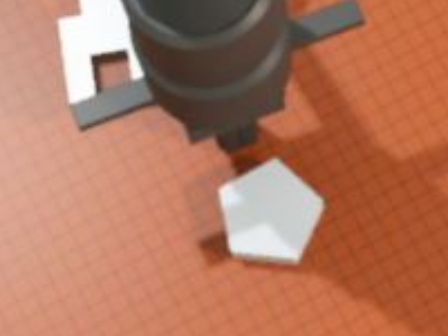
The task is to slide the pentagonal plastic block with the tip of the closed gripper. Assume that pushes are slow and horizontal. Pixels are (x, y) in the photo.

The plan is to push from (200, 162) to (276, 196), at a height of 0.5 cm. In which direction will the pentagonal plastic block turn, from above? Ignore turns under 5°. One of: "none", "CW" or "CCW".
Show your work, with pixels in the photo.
In the photo, it goes mostly right.
The center of mass is at (269, 214).
The push's line passes above the center of mass.
Pushing right, above the center of mass, turns it clockwise.
Answer: CW
